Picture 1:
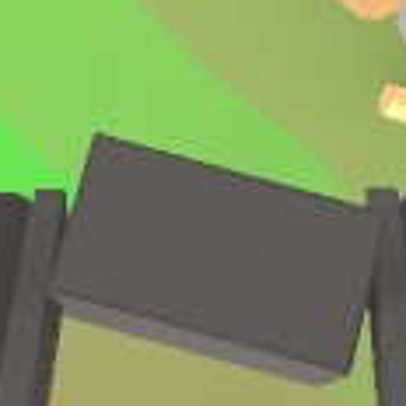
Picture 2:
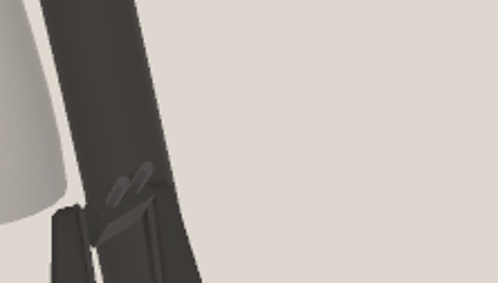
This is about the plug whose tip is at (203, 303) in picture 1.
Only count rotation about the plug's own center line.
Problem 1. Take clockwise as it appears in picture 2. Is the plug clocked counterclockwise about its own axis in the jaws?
yes
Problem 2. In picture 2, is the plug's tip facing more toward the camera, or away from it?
toward
